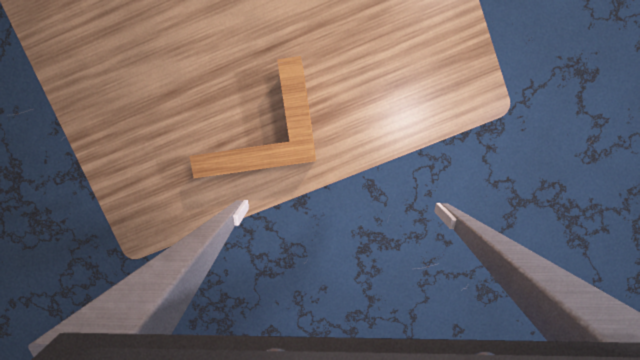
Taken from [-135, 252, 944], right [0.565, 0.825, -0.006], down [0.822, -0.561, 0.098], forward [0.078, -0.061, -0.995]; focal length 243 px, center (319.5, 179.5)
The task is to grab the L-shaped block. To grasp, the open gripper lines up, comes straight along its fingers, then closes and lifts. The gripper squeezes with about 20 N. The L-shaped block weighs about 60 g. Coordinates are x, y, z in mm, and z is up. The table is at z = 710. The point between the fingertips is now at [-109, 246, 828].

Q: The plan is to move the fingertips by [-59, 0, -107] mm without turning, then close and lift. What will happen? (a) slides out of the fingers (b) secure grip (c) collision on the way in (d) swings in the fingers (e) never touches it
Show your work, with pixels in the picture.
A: Open fingertips: [246, 127] and [345, 129]
Their height above the table: 11 mm
Way in: clear.
The fingers overlap it by 22 mm from their tips.
Width at the pads: 20 mm
Once gripped, the pads press on it about 10° from head-on.
Weight: about 60 g
Center of mass: [272, 137]
The pads can hold that.
Answer: b
